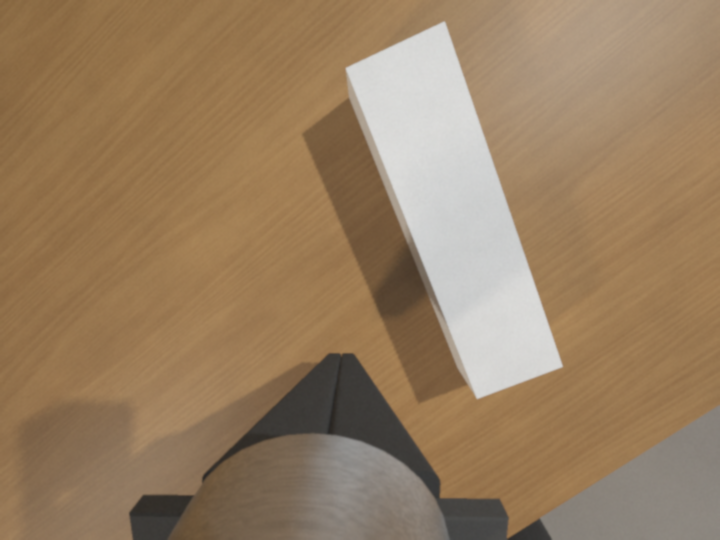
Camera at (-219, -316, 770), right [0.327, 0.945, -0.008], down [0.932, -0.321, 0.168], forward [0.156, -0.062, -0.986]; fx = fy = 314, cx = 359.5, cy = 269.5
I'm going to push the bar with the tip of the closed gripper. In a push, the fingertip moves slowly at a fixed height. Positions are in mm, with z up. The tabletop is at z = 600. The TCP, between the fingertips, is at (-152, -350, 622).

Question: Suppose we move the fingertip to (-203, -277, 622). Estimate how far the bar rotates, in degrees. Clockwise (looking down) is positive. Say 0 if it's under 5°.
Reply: 0
